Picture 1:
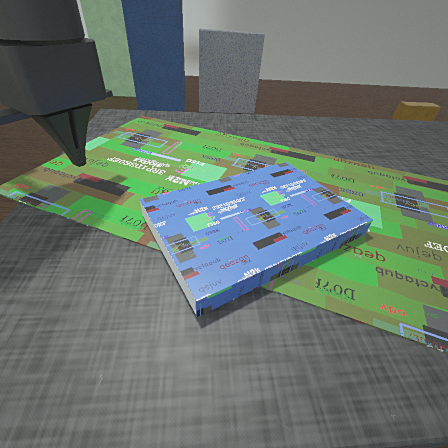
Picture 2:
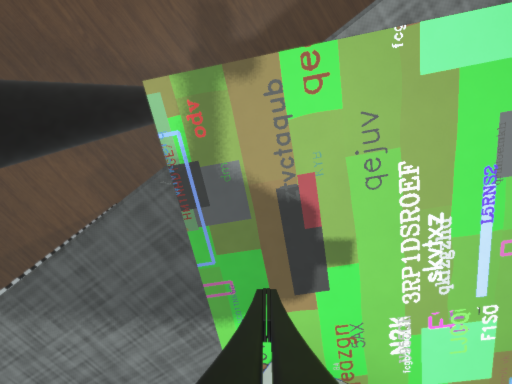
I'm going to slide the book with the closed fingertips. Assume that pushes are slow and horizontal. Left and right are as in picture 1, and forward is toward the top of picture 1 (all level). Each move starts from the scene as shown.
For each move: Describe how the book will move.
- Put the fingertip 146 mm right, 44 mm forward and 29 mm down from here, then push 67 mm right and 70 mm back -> It slides, and turns clockwise by about 15° (seen from above).
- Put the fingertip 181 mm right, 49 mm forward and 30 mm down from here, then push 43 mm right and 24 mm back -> It slides, and turns clockwise by about 15° (seen from above).
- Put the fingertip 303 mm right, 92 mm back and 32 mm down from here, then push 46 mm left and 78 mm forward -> It slides, and turns counterclockwise by about 25° (seen from above).
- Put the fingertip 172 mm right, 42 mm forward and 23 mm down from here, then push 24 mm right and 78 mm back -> It slides along with almost no turn.
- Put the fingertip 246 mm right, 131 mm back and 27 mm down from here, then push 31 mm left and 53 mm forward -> It slides along with almost no turn.
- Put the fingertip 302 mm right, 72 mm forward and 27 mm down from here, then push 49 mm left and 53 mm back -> It slides along with almost no turn.
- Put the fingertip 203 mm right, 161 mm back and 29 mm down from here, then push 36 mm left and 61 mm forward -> It slides, and turns clockwise by about 15° (seen from above).
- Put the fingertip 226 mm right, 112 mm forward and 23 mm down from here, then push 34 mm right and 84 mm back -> It slides, and turns clockwise by about 15° (seen from above).
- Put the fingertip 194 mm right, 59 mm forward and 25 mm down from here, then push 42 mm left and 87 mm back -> It slides, and turns counterclockwise by about 20° (seen from above).
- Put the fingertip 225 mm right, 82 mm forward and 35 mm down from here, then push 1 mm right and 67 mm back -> It slides, and turns clockwise by about 15° (seen from above).
